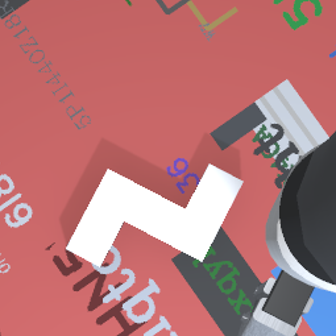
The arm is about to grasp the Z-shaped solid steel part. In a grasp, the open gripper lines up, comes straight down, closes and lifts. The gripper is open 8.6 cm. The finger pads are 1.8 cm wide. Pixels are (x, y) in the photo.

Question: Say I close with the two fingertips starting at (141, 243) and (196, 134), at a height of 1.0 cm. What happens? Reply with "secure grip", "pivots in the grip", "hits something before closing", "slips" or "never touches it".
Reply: secure grip
